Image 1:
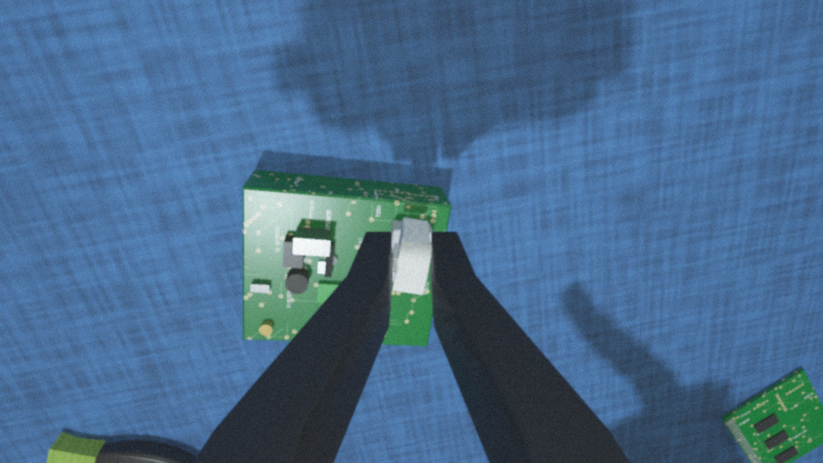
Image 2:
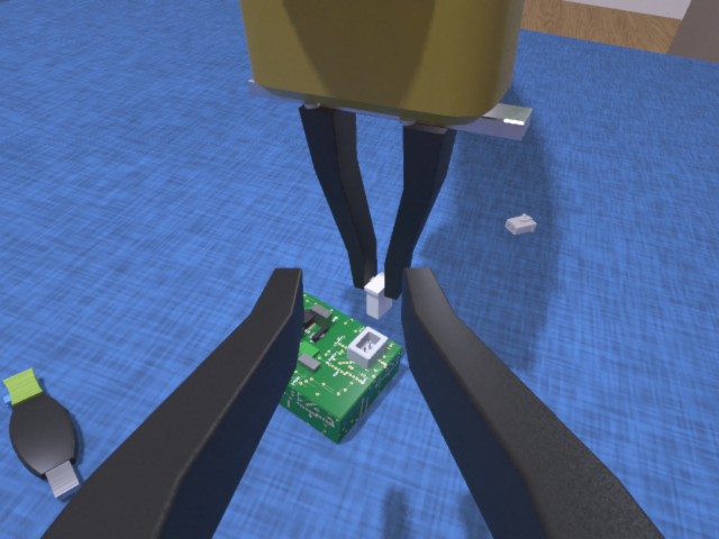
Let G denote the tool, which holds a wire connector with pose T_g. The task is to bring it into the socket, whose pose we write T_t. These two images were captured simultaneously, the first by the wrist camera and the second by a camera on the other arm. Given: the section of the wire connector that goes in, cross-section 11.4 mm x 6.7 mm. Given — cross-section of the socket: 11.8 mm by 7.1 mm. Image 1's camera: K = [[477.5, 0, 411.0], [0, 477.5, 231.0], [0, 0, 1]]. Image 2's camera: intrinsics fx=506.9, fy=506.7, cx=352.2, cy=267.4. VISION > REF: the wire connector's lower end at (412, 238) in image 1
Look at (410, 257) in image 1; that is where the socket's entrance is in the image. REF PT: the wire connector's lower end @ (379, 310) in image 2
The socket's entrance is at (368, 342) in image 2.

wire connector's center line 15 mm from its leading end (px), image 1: (412, 265)
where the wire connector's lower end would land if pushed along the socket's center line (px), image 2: (376, 326)
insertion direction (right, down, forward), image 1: [-0.12, -0.38, 0.92]
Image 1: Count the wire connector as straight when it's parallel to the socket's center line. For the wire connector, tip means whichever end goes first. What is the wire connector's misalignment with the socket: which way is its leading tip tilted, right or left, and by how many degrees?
Right, 6 degrees
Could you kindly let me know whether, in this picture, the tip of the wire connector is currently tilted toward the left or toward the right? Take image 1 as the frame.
The tip is tilted toward the right.
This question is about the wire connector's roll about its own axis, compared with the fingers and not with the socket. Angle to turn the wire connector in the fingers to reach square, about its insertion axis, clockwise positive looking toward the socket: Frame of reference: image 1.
-10°
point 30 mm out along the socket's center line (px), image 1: (425, 312)
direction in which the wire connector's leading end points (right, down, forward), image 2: [0.02, 0.78, 0.62]
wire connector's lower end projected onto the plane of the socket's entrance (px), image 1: (407, 223)
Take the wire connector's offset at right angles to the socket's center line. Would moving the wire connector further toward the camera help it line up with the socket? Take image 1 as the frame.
No
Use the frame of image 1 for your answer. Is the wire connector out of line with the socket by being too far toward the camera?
Yes
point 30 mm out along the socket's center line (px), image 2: (375, 294)
